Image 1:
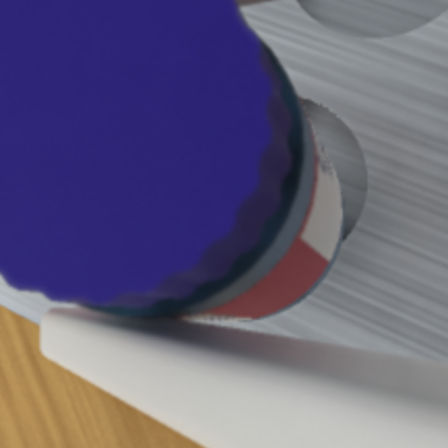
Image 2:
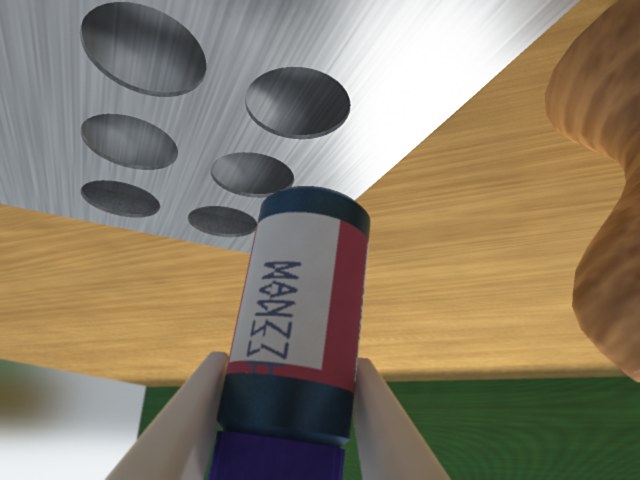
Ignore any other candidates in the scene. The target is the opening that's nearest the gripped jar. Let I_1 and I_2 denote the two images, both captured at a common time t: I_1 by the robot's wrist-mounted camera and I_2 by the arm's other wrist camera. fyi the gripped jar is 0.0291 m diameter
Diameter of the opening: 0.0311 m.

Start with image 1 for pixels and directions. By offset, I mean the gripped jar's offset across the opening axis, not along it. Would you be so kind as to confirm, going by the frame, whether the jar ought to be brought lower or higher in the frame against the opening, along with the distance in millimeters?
Higher, 6.5 mm
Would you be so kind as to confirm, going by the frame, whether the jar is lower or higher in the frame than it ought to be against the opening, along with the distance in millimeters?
Lower, 6.5 mm
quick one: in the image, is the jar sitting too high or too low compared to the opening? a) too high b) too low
b
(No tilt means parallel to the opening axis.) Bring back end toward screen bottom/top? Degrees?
Toward screen bottom, 6°
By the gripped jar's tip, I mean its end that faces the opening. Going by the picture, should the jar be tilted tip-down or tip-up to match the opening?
tip-up
